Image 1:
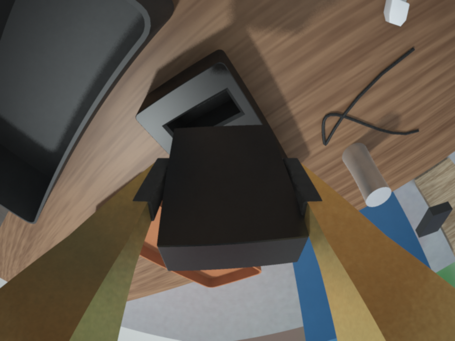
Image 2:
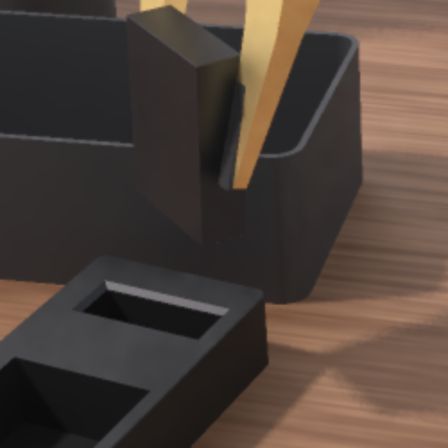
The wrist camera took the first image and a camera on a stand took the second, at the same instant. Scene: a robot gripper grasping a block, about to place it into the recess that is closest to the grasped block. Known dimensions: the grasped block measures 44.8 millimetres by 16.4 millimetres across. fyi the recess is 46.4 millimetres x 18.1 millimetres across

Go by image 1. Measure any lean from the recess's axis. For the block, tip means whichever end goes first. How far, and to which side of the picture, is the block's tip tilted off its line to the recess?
2° to the left

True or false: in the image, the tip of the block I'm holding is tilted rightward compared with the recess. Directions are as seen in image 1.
False

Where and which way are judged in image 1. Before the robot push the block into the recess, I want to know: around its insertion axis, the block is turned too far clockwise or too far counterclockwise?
Too far clockwise

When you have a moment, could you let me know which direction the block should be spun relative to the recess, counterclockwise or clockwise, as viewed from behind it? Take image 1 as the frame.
Counterclockwise

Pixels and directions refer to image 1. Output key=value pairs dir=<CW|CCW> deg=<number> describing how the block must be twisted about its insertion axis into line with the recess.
dir=CCW deg=31

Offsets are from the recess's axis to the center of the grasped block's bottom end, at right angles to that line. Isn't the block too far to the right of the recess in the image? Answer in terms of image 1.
Yes

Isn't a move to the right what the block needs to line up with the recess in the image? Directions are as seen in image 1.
No

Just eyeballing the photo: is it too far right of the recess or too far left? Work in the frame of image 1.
It's too far right.

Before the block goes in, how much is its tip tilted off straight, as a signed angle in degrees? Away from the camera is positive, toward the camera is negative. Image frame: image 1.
+2°

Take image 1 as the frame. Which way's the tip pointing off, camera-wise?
Away from the camera.

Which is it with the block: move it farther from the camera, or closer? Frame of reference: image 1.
Move it farther from the camera, 12.9 mm.

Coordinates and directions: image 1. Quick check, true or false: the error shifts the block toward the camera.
True

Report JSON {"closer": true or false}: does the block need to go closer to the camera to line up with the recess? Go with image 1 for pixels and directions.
{"closer": false}
